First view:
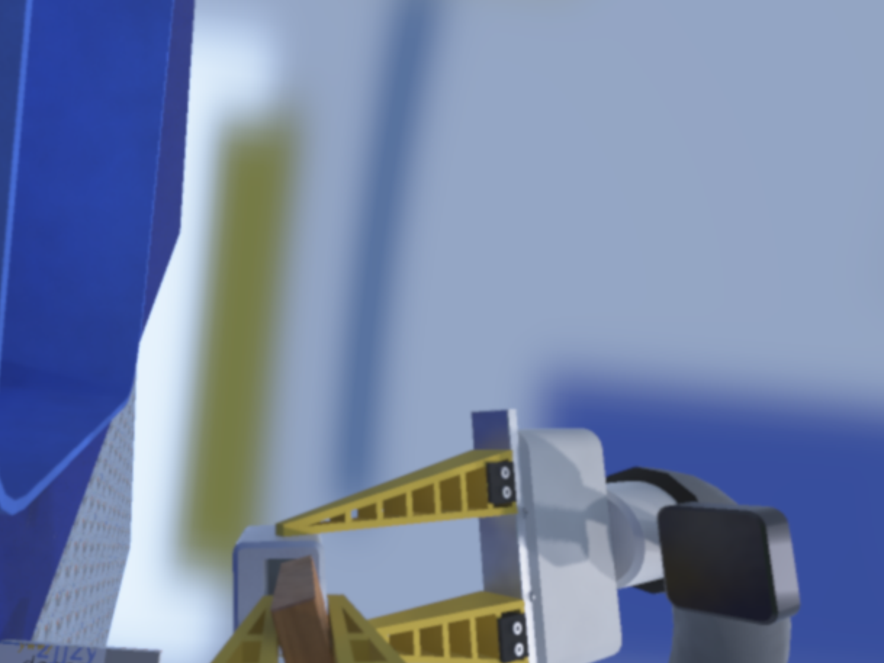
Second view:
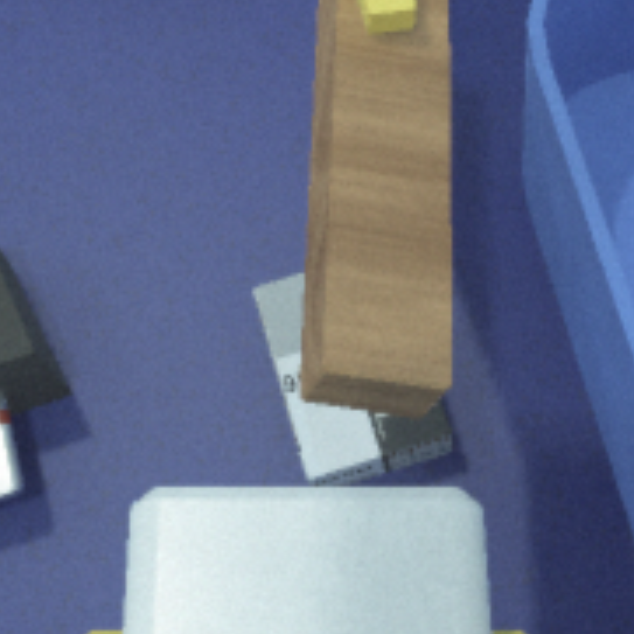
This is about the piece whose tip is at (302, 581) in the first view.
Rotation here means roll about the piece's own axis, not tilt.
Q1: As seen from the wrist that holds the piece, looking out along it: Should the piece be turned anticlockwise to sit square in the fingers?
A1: no
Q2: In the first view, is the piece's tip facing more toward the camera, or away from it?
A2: away
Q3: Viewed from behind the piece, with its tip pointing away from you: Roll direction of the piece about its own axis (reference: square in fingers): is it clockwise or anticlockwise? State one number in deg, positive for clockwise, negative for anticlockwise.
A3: -15
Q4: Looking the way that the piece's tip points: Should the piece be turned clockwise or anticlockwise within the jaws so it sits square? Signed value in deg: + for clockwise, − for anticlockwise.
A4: 15
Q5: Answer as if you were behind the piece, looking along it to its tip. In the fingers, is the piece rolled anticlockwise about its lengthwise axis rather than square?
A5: yes
